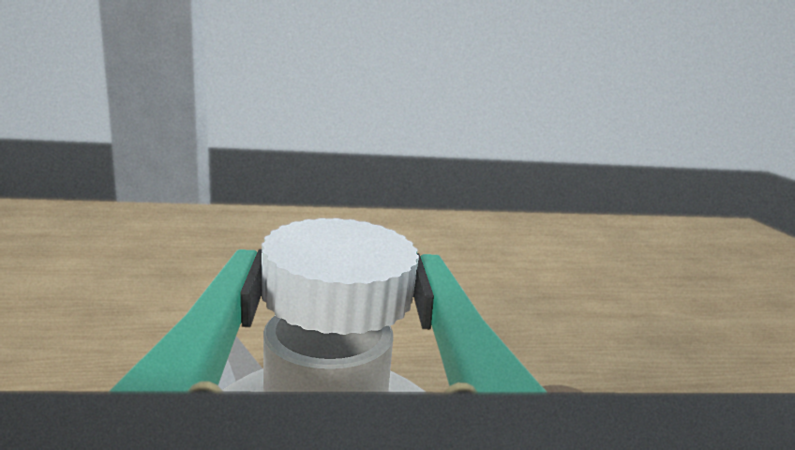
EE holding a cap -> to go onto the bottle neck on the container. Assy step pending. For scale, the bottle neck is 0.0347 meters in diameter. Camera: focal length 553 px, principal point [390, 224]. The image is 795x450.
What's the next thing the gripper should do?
Swing the cap's upper end 2 degrees away from the camera, pivoting on its leading end. Move the cap 1.8 mm left and 4.4 mm towards the camera. Then slide it straight on.
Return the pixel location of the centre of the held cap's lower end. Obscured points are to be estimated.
[337, 292]
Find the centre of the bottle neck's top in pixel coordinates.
[329, 329]
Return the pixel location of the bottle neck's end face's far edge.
[331, 300]
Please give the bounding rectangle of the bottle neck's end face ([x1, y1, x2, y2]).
[266, 300, 390, 364]
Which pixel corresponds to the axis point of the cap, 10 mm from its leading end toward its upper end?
[340, 259]
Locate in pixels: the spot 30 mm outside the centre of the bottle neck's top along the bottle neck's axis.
[334, 224]
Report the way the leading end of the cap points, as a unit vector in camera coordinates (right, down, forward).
[-0.11, 0.93, 0.36]
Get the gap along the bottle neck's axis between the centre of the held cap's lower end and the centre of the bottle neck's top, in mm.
8.9
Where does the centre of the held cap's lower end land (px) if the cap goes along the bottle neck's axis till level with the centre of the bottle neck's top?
[336, 321]
